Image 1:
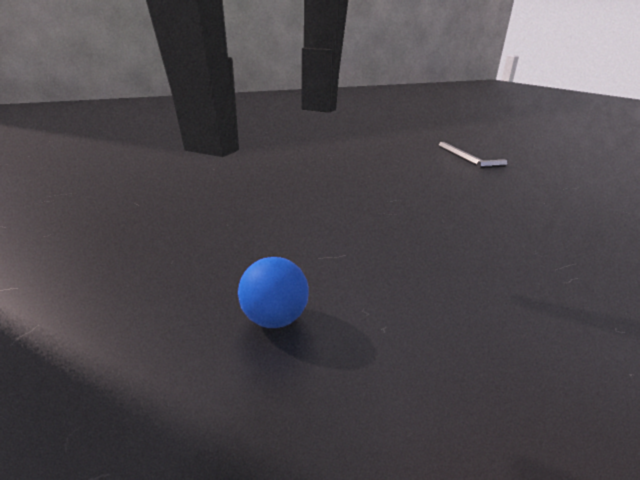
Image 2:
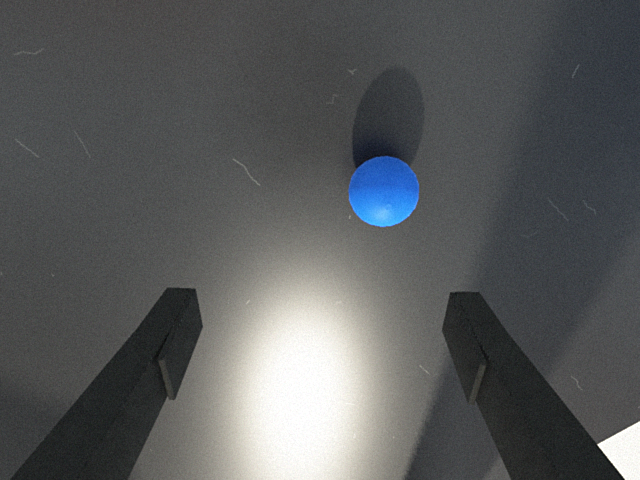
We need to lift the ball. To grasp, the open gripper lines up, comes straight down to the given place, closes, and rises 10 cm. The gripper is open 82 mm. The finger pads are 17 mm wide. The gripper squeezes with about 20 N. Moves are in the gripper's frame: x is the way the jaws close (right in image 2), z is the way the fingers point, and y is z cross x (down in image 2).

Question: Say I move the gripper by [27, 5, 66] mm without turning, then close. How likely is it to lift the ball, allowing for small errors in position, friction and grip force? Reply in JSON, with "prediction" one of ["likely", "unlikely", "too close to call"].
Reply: {"prediction": "unlikely"}
